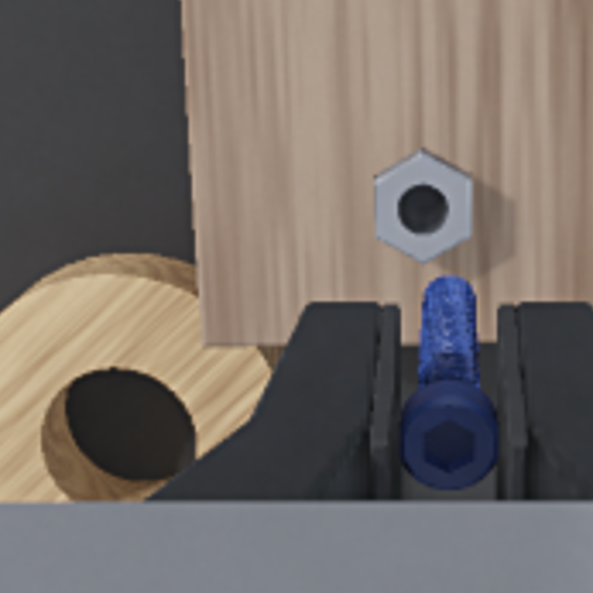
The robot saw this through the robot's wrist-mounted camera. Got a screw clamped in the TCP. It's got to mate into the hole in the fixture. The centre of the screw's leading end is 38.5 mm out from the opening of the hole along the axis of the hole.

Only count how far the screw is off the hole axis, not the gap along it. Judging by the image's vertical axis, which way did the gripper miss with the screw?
Down

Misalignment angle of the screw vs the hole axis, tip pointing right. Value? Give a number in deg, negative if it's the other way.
0

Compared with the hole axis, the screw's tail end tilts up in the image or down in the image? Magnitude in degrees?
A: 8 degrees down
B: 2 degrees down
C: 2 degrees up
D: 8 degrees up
A

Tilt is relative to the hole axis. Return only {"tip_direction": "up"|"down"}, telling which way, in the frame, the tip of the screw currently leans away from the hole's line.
{"tip_direction": "up"}

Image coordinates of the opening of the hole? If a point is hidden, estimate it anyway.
x=422, y=209

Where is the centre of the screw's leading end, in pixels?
x=449, y=299

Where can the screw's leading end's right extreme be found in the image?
x=475, y=299

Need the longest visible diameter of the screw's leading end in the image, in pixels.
53 px

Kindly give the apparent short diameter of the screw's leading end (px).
49 px

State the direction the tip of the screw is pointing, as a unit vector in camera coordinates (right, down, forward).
[0.00, -0.42, 0.91]

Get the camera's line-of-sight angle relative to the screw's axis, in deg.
19 degrees

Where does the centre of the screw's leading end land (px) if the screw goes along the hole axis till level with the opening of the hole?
x=446, y=230

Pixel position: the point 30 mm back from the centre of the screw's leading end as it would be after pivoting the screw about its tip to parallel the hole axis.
x=452, y=380

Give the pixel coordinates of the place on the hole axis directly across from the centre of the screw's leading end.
x=419, y=273

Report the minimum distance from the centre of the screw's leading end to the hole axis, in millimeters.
3.6 mm
